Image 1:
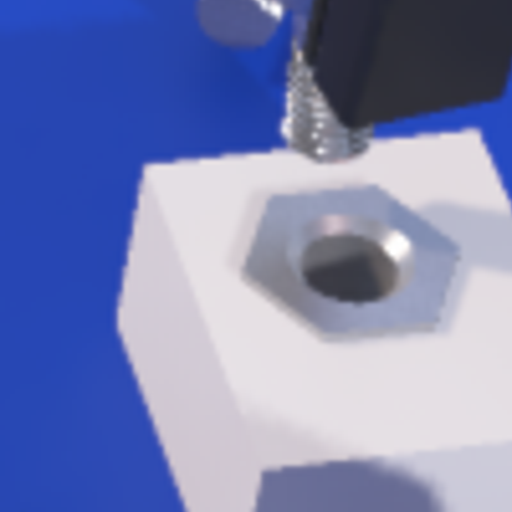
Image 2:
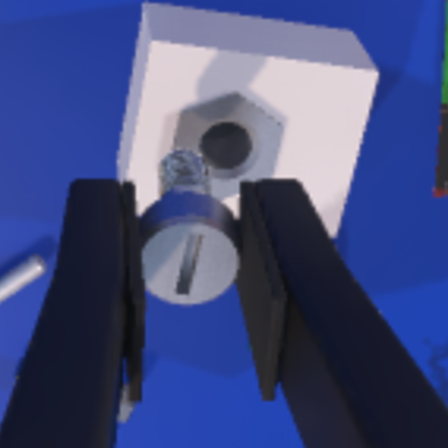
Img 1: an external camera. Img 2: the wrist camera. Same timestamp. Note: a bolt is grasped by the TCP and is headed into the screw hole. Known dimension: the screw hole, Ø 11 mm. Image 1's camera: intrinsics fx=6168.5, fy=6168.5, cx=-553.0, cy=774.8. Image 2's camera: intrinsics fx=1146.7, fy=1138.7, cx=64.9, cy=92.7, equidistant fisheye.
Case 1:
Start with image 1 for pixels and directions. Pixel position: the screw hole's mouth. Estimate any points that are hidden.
(351, 258)
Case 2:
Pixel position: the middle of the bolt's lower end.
(328, 137)
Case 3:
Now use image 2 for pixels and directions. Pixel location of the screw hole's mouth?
(226, 149)
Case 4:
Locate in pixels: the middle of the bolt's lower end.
(182, 169)
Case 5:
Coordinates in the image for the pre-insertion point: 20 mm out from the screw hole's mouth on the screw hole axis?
(238, 194)
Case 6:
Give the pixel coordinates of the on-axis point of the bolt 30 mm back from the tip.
(188, 255)
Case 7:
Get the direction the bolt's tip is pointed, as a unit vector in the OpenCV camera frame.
[0.06, -0.44, 0.90]
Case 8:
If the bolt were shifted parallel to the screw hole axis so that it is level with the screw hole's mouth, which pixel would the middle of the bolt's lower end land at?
(179, 149)
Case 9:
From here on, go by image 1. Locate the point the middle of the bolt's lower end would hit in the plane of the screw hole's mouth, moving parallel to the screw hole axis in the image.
(315, 198)
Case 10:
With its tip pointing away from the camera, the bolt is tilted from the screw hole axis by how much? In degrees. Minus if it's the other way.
0
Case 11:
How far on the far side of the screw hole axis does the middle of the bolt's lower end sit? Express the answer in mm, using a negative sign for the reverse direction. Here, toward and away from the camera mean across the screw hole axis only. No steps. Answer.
8.2
